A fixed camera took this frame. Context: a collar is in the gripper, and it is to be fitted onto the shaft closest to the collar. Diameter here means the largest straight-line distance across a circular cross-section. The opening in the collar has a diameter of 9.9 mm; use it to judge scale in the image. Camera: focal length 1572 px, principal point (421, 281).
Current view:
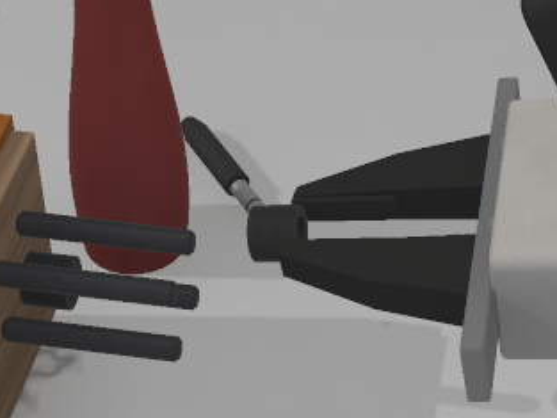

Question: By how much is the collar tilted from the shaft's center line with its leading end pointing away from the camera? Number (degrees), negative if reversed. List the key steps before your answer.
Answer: If it were straight, the collar would be seen about 81° from end-on
It's seen about 74° from end-on
Its back end leans 81 - 74 = 7° nearer to the camera, so its leading end points further from the camera
=> 7

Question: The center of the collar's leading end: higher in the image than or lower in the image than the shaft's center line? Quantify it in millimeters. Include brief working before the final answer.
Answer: Leading end at (254, 233), shaft at (194, 243)
Gap along the axis ≈ 15.9 mm
Pushed straight on, it lands at (198, 227)
Its miss has a component of 16.5 px toward the top of the picture
Scale that way ≈ 3.59 px/mm
Offset = 16.5 / 3.59 = 4.6 mm
=> 4.6 mm higher

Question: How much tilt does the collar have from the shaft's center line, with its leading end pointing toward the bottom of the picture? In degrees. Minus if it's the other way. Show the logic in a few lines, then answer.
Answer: Leading end at (254, 233)
10 mm back along its center line: (289, 233)
If it were straight, that would be at (289, 238)
The difference has a component of 4.8 px toward the top of the picture
At about 3.59 px/mm, that's 4.8 / 3.59 = 1.3 mm
Its back end leans asin(1.3 / 10) = 7° that way, so its leading end points toward the bottom of the picture
=> 7

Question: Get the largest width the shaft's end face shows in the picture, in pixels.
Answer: 18

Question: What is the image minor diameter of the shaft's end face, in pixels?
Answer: 4

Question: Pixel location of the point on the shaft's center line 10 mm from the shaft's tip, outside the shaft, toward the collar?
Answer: (229, 247)

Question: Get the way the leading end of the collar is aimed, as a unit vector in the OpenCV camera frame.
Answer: [-0.98, 0.02, 0.17]

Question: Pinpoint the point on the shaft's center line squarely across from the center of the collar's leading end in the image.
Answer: (250, 250)
